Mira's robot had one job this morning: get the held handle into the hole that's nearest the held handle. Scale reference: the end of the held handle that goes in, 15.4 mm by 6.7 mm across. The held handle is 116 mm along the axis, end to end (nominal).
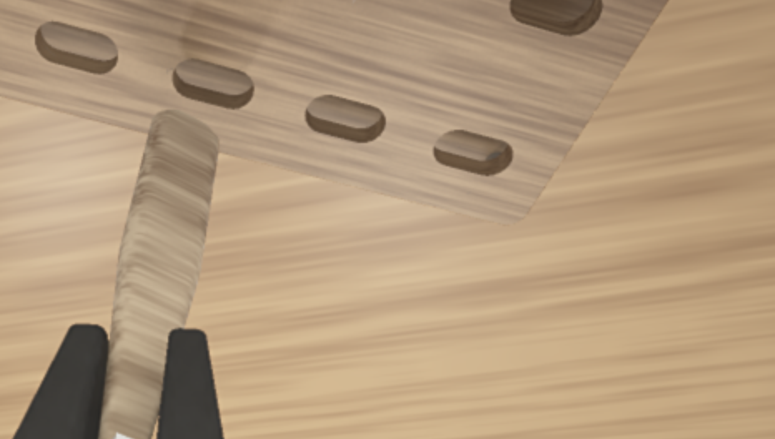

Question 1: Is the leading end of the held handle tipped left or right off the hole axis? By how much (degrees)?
1° right
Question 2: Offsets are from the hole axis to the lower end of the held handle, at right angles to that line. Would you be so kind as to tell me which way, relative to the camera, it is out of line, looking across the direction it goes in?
Away from the camera
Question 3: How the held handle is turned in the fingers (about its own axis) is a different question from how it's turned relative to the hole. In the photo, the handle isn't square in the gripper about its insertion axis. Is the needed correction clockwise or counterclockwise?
Counterclockwise
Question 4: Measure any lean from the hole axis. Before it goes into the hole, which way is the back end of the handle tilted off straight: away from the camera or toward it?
The back end is tilted 2° away from the camera.
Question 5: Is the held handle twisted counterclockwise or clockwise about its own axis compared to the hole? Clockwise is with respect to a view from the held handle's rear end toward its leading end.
Clockwise
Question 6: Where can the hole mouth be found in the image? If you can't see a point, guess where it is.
(213, 84)
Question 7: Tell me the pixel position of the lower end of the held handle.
(187, 123)
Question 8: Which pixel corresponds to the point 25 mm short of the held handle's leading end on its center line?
(173, 194)
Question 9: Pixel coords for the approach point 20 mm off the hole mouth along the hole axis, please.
(206, 133)
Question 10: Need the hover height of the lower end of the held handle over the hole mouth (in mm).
10.0
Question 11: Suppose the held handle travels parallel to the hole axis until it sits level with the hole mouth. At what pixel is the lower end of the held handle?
(191, 99)
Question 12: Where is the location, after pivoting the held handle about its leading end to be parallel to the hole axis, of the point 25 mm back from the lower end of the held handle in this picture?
(177, 191)
